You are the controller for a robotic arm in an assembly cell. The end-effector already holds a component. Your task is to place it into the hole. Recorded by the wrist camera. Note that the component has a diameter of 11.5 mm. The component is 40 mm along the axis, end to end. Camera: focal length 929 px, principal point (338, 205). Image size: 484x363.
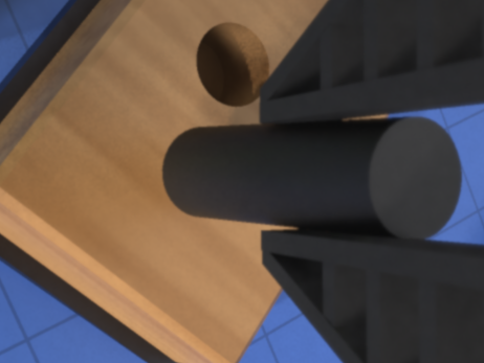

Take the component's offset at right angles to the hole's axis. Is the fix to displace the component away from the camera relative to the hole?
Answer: Yes
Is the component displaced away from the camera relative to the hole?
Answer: No
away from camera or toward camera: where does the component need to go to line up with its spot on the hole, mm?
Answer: away from camera, 12.2 mm
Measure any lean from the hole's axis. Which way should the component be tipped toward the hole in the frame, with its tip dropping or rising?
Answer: dropping
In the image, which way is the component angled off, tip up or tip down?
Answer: Tip up
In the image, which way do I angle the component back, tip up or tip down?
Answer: Tip down
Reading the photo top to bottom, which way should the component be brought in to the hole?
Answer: Toward the top
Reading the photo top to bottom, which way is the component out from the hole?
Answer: Toward the bottom
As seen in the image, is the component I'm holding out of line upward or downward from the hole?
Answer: downward
